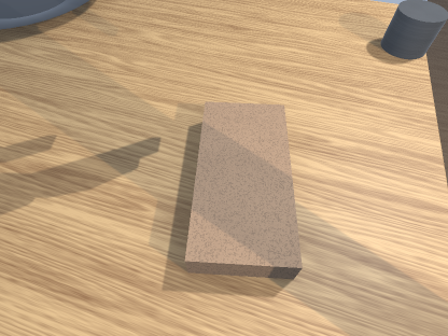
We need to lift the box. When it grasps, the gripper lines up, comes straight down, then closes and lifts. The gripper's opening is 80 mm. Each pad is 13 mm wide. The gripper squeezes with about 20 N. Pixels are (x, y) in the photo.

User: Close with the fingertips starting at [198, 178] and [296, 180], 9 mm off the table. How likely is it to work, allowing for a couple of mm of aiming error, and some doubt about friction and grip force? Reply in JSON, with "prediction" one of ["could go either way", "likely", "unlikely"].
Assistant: {"prediction": "could go either way"}
